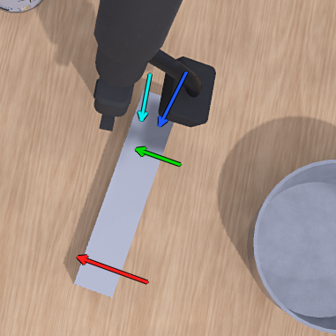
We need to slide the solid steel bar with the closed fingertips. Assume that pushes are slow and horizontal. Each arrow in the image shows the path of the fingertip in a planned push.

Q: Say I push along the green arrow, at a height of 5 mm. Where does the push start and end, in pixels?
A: From (179, 164) to (136, 149)

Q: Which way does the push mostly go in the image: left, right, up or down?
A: left

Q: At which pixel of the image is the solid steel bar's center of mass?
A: (126, 193)

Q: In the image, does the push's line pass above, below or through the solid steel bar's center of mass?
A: Above it

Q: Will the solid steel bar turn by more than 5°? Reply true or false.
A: true
